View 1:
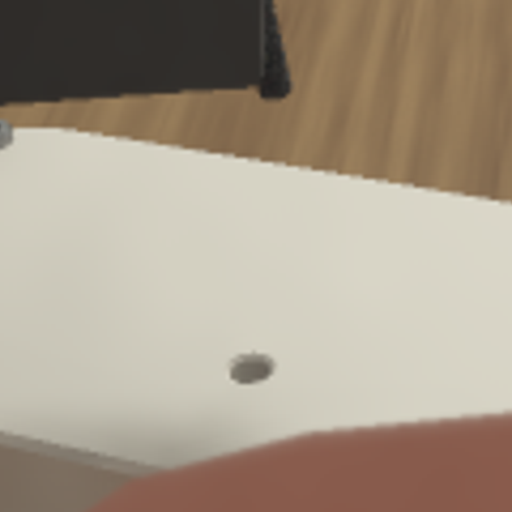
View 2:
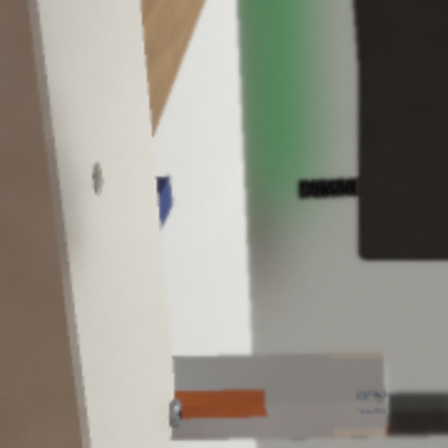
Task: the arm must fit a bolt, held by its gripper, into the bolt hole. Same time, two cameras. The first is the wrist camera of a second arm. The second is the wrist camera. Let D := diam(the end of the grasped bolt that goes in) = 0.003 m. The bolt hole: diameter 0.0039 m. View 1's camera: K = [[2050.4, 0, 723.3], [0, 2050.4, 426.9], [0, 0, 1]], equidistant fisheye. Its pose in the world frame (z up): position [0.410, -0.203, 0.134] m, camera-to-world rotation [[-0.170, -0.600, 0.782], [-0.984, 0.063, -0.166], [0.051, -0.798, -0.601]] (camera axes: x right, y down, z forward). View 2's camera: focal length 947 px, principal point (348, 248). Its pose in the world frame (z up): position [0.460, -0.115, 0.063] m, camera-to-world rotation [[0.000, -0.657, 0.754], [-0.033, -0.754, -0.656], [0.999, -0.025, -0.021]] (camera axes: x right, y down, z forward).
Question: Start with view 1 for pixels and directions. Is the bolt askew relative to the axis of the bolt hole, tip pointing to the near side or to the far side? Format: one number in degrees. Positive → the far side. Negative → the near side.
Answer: +8
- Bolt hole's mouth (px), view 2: (97, 178)
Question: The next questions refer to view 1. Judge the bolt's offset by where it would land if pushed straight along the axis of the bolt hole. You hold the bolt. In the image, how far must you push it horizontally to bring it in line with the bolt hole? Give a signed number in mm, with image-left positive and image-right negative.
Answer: +4.3 mm
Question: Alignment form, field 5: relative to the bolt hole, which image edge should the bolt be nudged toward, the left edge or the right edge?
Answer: Left edge
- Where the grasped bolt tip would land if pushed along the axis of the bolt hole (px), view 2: (106, 194)
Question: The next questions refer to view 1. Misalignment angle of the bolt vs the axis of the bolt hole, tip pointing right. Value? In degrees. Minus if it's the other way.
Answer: +8
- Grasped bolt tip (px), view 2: (299, 189)
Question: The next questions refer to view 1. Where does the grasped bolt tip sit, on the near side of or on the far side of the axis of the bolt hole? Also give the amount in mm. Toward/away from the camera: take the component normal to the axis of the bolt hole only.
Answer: Far side, 1.7 mm
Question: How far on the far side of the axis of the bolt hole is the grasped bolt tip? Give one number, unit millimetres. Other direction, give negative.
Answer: +1.7
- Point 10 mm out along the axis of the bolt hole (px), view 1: (241, 275)
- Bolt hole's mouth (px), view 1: (250, 368)
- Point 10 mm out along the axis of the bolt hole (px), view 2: (171, 177)
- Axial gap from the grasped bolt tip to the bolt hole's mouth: 27.1 mm
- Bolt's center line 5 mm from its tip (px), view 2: (334, 188)
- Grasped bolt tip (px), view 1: (275, 91)
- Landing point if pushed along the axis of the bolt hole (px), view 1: (296, 352)
